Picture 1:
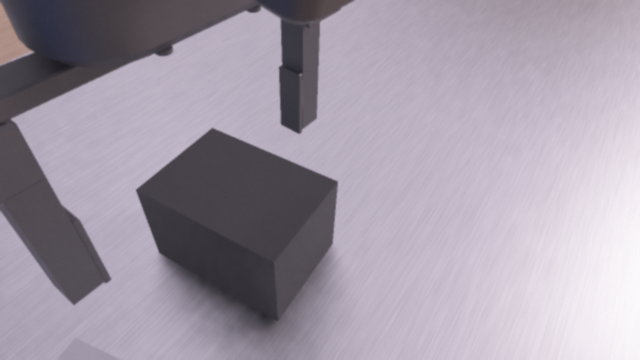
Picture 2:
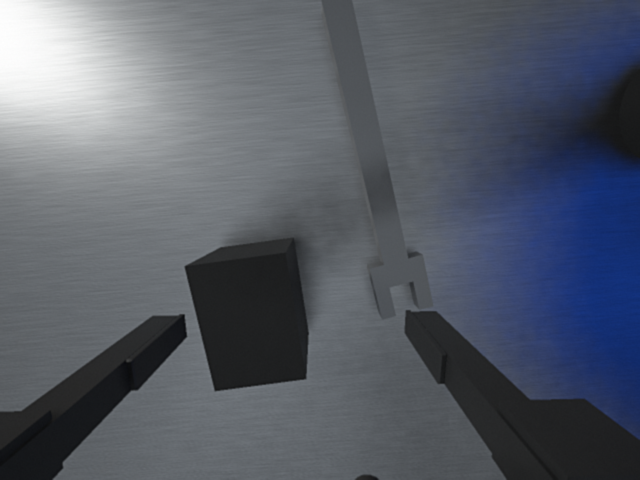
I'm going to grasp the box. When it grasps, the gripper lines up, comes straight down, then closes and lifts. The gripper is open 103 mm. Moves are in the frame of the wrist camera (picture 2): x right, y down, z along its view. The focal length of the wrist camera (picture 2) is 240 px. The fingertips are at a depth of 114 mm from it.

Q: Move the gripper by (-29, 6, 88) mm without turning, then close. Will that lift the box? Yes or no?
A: Yes
